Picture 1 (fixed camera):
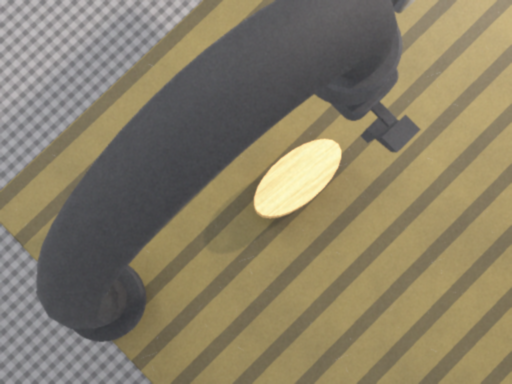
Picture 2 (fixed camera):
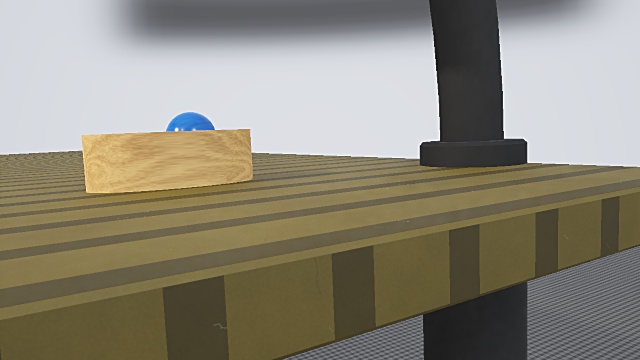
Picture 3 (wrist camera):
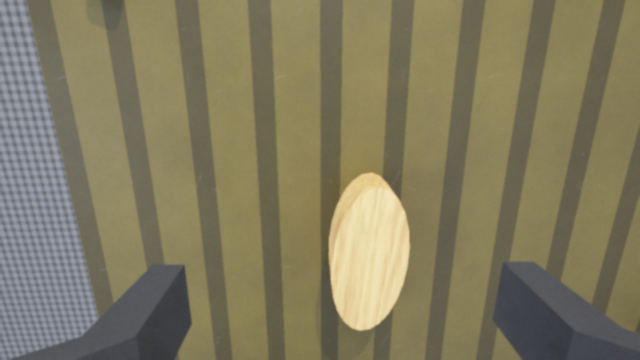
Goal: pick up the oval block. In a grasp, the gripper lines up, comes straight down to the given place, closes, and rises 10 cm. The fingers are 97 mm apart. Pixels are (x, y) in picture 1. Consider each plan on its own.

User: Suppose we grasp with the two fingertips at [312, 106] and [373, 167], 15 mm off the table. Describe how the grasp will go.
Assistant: The fingers miss it, and close on air.

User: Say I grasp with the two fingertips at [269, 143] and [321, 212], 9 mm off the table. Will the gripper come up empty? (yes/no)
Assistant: no

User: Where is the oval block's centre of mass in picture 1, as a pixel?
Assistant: [296, 179]
